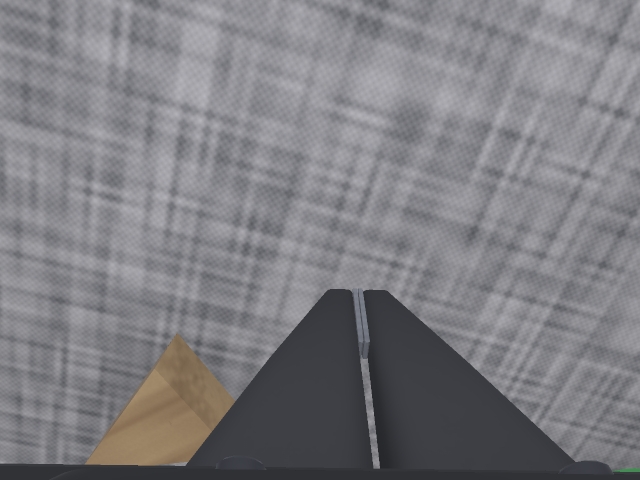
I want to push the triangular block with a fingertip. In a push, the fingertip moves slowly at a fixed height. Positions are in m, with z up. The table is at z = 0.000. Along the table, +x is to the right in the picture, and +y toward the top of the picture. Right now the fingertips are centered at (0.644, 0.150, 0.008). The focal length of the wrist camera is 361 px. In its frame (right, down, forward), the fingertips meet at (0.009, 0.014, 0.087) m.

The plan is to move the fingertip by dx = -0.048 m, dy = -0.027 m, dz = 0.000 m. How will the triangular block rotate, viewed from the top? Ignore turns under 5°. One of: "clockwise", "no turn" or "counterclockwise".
counterclockwise

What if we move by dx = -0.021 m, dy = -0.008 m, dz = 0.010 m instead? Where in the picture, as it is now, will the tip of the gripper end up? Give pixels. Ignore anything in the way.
(266, 352)

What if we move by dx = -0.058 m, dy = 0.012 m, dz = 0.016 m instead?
(60, 283)

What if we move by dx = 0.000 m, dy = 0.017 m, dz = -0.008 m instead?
(356, 219)
